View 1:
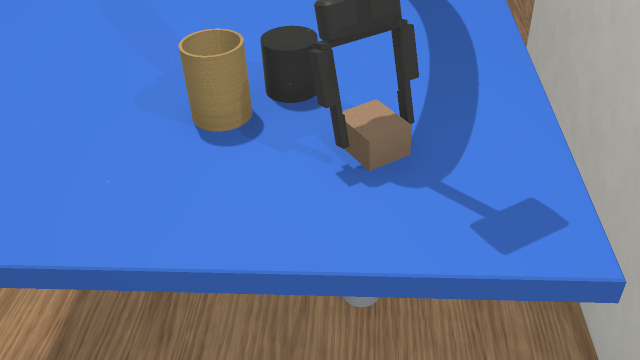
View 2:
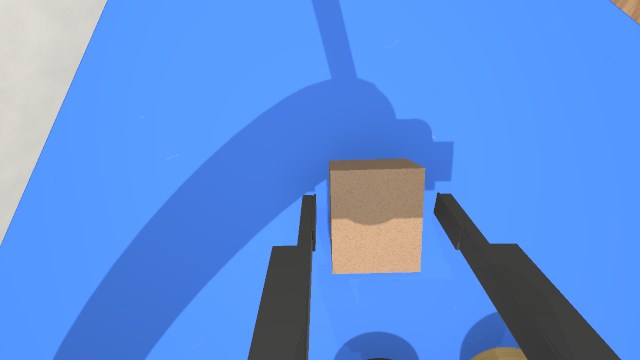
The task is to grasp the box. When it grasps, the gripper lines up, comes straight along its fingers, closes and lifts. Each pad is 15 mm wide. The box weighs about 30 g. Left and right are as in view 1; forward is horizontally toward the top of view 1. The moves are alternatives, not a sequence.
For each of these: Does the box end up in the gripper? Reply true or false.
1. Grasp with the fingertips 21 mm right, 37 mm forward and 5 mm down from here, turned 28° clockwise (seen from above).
false
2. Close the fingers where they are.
true
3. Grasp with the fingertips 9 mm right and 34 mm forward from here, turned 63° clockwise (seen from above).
false
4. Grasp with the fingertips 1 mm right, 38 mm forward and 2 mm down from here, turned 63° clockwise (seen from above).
false
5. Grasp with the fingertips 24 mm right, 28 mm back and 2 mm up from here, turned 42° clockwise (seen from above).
false
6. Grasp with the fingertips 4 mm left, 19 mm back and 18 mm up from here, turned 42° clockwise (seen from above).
false
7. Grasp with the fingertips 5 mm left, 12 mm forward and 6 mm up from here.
true
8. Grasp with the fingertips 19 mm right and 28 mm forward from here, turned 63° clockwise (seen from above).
false
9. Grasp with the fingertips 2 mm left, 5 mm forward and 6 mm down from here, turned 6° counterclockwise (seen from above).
true
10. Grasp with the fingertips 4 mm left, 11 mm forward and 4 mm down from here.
true
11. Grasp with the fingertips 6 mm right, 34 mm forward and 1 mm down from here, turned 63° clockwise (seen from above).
false
